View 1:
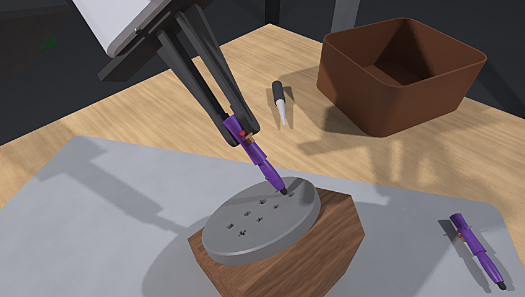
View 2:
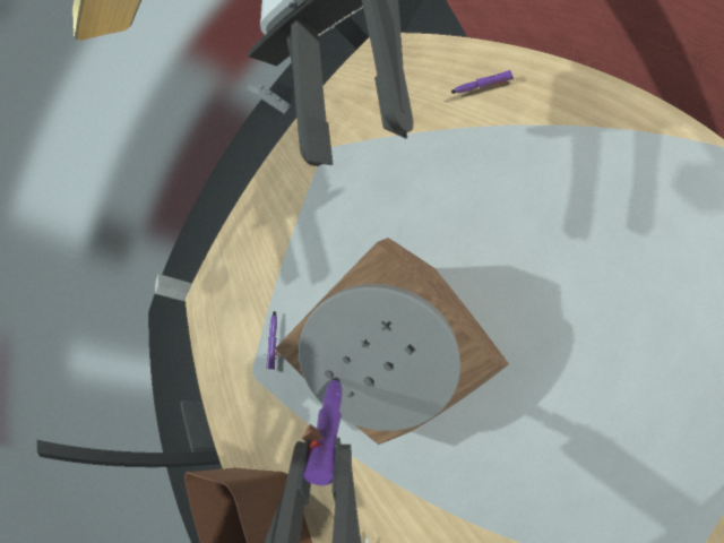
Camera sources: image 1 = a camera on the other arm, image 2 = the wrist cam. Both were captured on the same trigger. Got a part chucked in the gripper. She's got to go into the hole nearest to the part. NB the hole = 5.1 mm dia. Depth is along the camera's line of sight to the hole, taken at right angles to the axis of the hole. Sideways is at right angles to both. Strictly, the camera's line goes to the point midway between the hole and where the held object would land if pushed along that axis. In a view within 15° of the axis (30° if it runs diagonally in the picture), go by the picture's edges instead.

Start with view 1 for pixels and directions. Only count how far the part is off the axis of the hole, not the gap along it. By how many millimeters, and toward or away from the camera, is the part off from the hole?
3.2 mm away from the camera.
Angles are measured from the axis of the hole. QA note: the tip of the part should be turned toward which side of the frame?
Left
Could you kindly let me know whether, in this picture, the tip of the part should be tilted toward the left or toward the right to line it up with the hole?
The tip should be tilted toward the left.
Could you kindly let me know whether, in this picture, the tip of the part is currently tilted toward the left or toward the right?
The tip is tilted toward the right.
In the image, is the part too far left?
Yes
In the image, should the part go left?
No
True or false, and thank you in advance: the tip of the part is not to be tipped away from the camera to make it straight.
False
